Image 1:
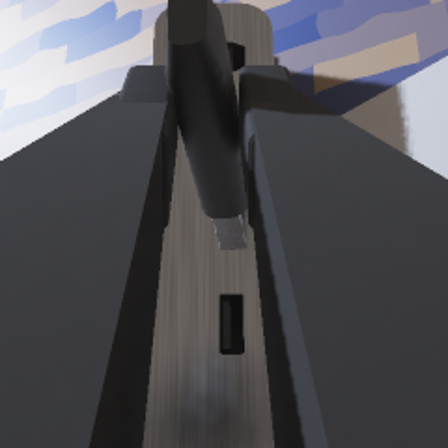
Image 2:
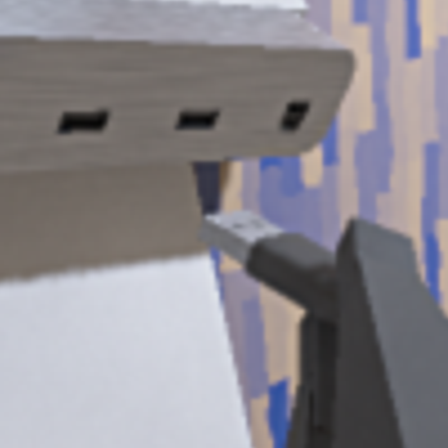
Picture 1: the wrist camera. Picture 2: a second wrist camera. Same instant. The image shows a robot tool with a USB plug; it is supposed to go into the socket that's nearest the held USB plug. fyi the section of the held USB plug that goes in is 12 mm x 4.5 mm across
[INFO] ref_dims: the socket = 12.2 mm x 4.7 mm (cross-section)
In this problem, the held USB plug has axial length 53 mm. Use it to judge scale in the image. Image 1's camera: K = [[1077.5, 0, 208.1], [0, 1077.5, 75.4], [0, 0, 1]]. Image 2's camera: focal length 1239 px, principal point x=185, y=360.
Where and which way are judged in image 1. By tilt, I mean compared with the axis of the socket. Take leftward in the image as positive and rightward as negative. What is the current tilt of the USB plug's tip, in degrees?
-8°
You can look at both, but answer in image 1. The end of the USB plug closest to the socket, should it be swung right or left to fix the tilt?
It should be swung left.
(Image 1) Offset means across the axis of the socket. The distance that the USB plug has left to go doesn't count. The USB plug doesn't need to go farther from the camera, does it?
No, it doesn't.
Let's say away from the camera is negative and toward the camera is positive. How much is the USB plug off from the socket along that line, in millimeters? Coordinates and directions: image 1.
-3.3 mm
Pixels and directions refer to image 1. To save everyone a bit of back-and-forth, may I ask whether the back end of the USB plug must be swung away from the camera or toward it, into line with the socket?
Toward
